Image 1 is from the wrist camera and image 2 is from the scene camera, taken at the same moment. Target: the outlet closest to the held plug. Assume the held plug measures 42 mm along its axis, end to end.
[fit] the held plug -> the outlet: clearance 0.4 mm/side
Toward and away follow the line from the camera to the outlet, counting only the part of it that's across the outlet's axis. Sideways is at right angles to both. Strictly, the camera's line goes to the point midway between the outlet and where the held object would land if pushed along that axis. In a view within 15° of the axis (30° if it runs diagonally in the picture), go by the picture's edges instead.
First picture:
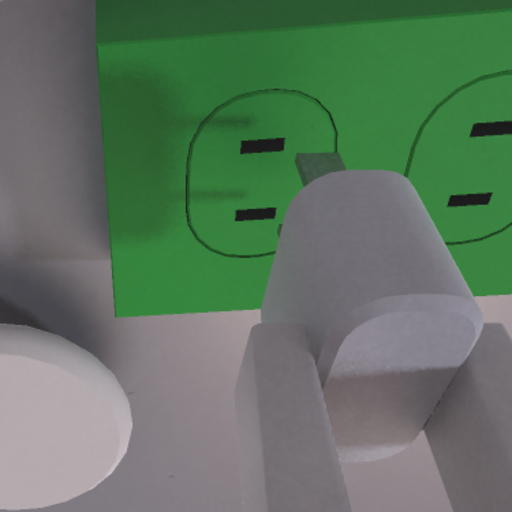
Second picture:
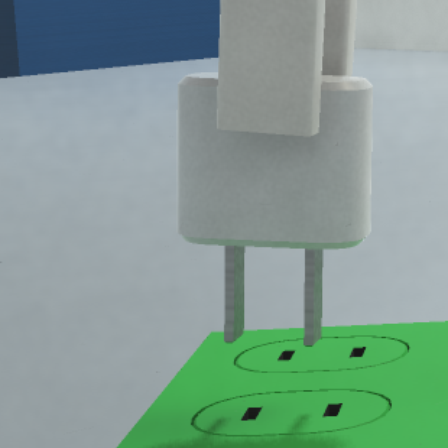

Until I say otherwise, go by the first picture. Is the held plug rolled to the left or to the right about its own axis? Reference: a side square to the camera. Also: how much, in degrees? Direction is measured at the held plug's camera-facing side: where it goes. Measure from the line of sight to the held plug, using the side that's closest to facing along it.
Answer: Right, 29 degrees

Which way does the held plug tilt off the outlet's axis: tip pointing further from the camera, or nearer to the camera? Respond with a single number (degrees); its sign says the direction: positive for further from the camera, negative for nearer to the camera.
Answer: -4

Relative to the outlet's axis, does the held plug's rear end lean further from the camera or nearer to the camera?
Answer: Further

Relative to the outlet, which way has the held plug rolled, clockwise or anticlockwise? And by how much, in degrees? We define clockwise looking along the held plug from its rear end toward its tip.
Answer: Clockwise, 5 degrees

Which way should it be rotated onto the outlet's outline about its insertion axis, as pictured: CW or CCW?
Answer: CCW

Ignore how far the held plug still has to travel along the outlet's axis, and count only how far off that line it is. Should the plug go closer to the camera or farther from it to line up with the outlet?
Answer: Farther

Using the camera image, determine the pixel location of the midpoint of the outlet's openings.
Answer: (258, 181)

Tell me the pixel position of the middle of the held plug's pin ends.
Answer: (305, 192)

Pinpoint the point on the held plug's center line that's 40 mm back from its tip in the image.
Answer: (376, 382)

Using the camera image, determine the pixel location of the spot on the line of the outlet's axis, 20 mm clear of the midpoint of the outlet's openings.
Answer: (279, 247)

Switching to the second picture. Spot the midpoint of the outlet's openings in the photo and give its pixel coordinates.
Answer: (292, 411)

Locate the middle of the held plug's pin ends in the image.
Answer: (273, 341)

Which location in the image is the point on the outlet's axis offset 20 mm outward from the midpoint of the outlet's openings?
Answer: (283, 286)

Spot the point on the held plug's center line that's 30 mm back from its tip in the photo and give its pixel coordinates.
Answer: (275, 153)

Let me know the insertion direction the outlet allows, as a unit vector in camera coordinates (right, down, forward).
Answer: [0.05, 0.99, 0.12]

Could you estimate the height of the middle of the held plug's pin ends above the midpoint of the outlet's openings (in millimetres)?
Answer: 10.1 mm

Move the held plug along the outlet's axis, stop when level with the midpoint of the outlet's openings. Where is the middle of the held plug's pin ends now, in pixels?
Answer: (277, 403)

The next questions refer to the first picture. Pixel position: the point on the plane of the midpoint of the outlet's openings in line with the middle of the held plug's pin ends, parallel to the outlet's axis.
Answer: (293, 161)
